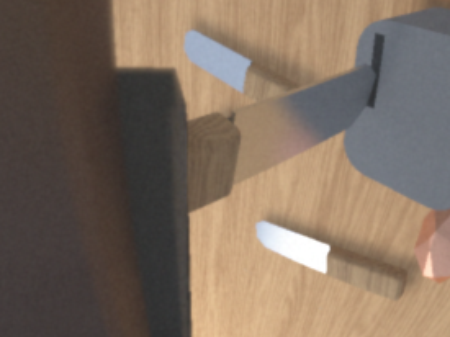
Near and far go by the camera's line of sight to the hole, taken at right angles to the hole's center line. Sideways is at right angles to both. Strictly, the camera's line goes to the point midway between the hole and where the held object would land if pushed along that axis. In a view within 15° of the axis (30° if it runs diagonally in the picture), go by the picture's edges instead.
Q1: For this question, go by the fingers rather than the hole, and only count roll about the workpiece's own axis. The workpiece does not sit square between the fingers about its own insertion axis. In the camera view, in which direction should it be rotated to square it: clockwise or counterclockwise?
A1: Counterclockwise
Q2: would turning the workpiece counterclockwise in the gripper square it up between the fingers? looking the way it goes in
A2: yes
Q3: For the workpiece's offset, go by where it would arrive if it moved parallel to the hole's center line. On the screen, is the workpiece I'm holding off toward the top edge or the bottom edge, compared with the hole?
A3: bottom
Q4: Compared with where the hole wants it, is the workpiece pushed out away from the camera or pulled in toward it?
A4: Pushed out
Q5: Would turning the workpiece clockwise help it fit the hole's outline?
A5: No.
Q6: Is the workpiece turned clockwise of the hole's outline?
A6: Yes.
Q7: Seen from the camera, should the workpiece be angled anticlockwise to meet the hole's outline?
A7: Yes
